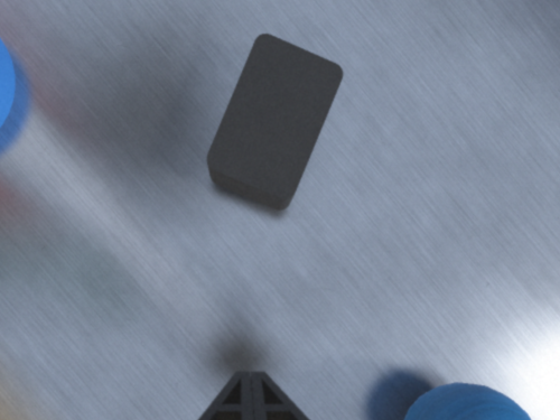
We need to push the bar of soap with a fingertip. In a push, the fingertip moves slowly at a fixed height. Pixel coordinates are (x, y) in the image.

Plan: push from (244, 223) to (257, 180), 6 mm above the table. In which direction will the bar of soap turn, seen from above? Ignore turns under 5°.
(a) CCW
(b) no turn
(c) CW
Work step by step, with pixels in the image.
In the image, it goes mostly up.
The center of mass is at (273, 126). Projected to the push's height, it's at (272, 130).
The push's line passes through the center of mass.
Pushing up, through the center of mass, slides it with almost no turn.
Answer: b
